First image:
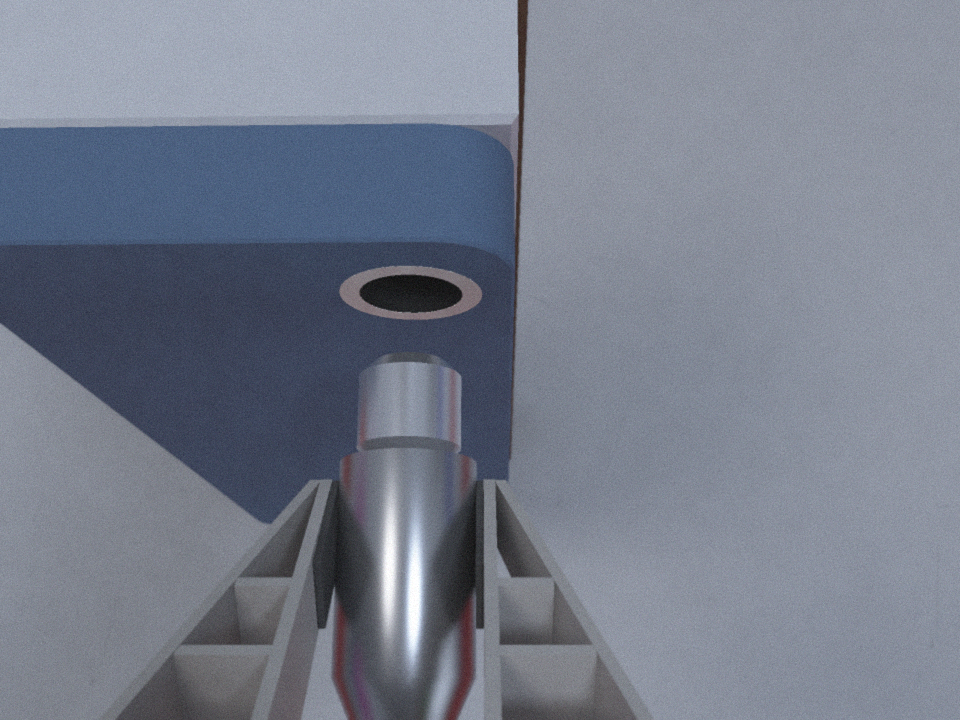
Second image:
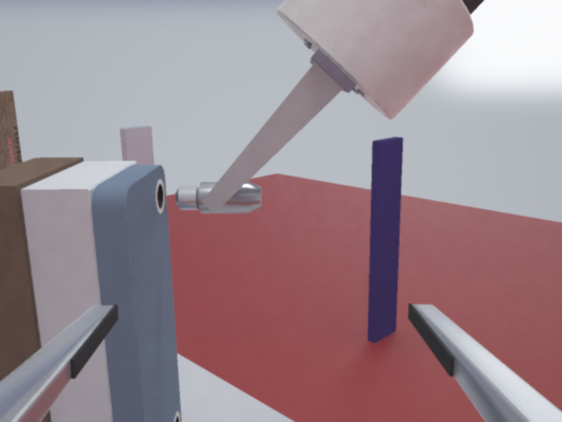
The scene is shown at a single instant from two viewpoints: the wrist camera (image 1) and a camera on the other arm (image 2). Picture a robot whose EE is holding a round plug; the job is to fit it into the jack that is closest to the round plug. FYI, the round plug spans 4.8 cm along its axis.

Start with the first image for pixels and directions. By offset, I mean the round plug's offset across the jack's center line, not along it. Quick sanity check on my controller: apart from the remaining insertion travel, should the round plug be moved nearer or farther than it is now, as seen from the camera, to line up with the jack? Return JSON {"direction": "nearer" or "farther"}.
{"direction": "nearer"}
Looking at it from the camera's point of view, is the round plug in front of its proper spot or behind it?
behind
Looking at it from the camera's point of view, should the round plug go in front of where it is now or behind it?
front
